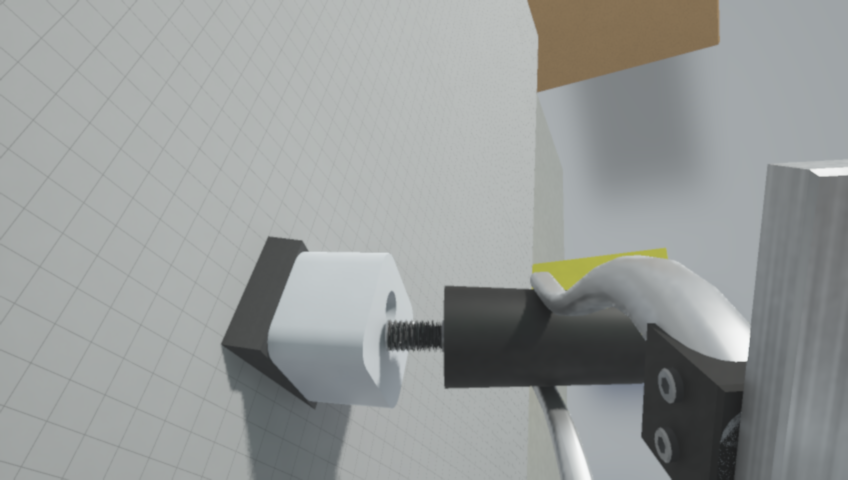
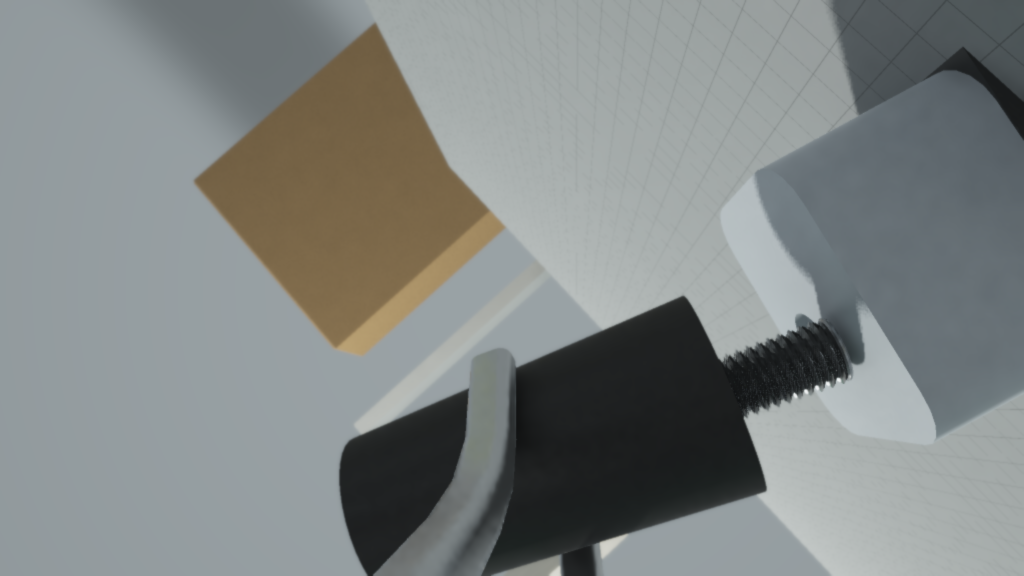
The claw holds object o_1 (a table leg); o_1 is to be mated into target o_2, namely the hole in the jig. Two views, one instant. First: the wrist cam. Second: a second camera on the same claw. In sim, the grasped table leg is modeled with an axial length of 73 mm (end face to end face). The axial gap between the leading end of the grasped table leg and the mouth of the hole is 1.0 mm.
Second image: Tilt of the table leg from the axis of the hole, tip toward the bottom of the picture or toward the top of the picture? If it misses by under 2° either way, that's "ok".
Down
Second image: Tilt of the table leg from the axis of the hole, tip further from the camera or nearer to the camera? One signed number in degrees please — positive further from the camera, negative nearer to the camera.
-6
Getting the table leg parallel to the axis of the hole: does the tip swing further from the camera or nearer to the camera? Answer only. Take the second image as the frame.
Further
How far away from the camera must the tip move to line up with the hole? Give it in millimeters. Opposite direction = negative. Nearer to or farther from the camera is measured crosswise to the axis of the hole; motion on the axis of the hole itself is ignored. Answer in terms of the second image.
10
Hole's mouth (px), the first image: (391, 308)
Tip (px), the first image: (387, 335)
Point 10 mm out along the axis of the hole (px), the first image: (422, 309)
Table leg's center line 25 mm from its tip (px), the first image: (470, 336)
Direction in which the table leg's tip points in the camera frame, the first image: [-1.00, 0.00, 0.07]
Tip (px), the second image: (837, 348)
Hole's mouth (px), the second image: (816, 344)
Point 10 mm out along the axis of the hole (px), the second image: (760, 374)
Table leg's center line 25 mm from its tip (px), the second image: (672, 409)
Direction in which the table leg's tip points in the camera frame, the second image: [0.92, -0.37, -0.12]
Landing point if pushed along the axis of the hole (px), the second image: (843, 345)
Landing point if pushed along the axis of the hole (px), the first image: (384, 335)
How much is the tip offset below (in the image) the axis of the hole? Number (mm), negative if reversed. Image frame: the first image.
8
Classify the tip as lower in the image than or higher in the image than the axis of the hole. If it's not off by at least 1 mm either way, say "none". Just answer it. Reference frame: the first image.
Lower
